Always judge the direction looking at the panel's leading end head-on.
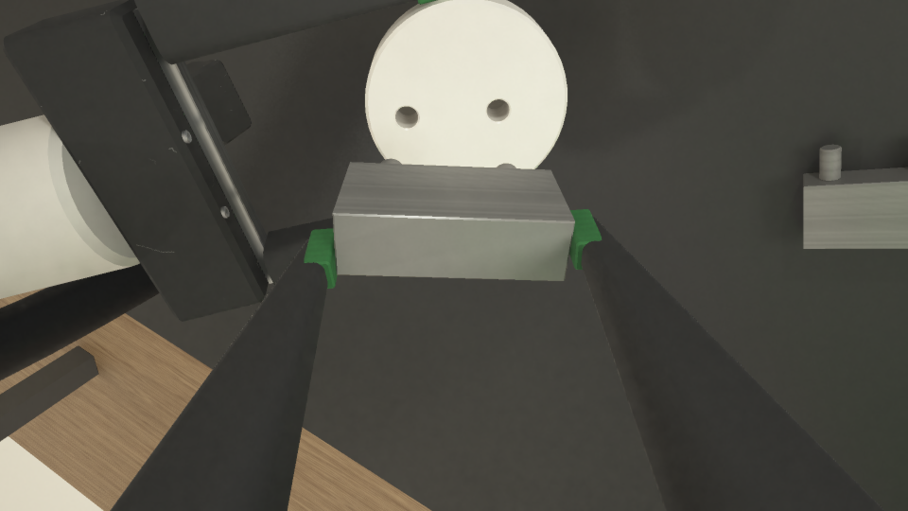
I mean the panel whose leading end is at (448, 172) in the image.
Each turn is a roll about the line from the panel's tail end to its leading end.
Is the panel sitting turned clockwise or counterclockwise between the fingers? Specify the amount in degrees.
Counterclockwise, 6.8 deg
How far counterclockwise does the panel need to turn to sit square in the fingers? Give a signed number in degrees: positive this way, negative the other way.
-6.8
